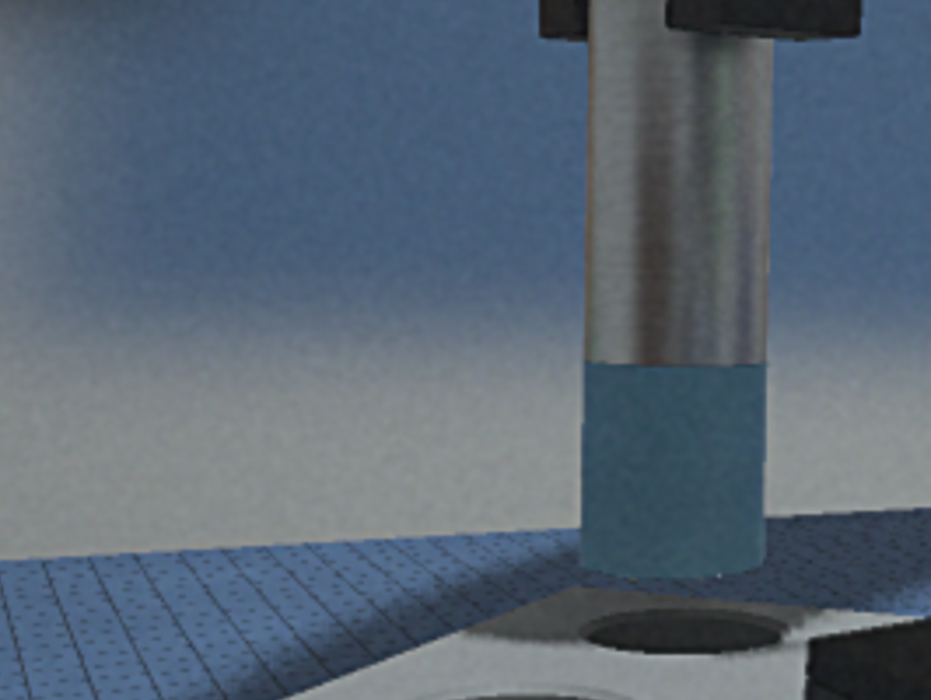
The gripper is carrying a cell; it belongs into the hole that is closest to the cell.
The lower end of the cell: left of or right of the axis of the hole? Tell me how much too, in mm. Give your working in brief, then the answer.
Tip at (672, 565), hole at (684, 630)
Gap along the axis ≈ 6.4 mm
Pushed straight in, it lands at (670, 620)
Its miss has a component of 14.5 px left
Scale that way ≈ 8.86 px/mm
Offset = 14.5 / 8.86 = 1.6 mm
Answer: 1.6 mm left
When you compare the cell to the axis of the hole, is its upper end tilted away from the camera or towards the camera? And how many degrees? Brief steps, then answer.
If it were straight, the cell would be seen about 79° from end-on
It's seen about 80° from end-on
Its upper end leans 80 - 79 = 1° away from the camera, so its tip points towards the camera
Answer: 1 deg away
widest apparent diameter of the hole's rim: 196 px
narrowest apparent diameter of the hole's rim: 43 px
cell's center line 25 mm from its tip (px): (676, 349)
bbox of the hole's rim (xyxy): [586, 609, 782, 653]
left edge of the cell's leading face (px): (579, 565)
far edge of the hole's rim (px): (685, 609)
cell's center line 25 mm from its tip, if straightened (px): (678, 349)
